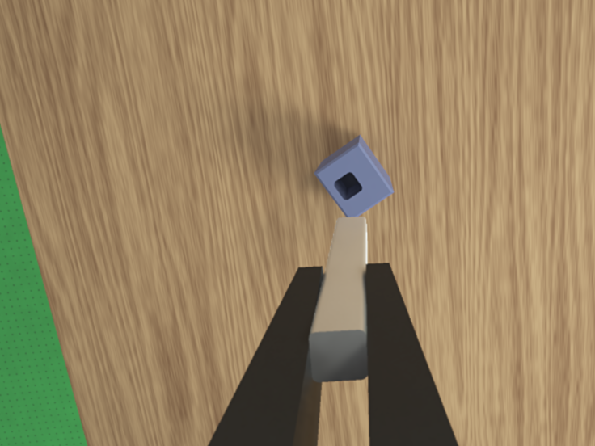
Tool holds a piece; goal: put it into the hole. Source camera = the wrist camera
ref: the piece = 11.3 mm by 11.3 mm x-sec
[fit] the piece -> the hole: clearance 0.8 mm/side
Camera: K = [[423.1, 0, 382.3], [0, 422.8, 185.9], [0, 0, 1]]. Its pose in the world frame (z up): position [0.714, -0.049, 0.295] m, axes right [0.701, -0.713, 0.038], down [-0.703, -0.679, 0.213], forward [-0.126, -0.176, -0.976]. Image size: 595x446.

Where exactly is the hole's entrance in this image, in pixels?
(348, 186)

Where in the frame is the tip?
(351, 231)

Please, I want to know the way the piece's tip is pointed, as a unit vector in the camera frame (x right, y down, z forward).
[-0.04, -0.21, 0.98]

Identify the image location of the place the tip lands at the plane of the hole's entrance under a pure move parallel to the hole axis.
(356, 186)

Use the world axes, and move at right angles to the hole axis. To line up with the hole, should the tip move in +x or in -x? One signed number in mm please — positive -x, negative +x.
3.1

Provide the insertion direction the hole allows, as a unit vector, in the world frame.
[0.00, 0.00, -1.00]

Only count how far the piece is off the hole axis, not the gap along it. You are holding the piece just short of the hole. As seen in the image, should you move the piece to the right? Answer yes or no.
No

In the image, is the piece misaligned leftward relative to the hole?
No

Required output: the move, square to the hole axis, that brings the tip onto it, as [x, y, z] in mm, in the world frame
[-3.1, 3.6, 0.0]

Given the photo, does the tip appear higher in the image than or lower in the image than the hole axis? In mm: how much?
0.3 mm lower

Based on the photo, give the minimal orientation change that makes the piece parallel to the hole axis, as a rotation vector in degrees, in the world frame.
[0, 0, 0]

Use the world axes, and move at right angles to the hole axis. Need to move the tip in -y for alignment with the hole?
no

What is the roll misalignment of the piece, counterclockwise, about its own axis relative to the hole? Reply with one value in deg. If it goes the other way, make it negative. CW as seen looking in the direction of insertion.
-32

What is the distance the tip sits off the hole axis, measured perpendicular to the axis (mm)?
4.8
